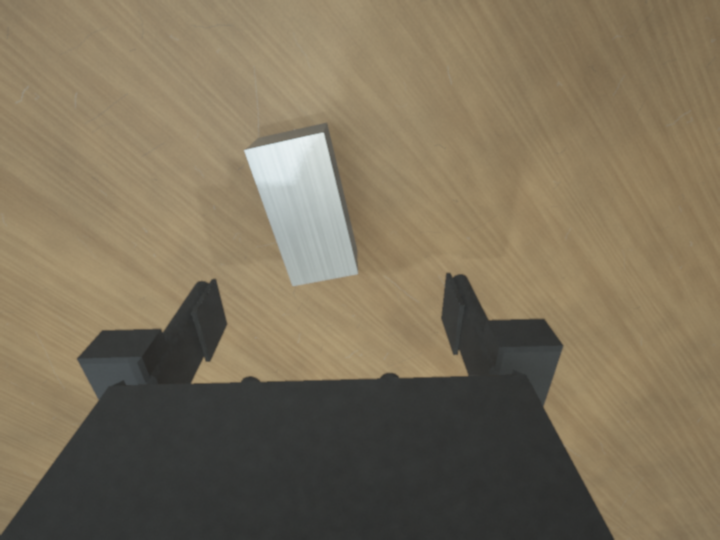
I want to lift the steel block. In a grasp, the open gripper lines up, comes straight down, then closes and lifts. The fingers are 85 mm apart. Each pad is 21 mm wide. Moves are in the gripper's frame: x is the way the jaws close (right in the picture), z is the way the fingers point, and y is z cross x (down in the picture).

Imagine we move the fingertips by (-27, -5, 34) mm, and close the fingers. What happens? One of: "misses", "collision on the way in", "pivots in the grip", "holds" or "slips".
holds

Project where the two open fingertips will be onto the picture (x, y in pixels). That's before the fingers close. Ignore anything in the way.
(184, 251) and (370, 246)

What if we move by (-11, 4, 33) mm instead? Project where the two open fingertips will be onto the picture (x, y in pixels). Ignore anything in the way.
(221, 268) and (404, 263)

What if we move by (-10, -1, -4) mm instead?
(191, 307) and (419, 301)
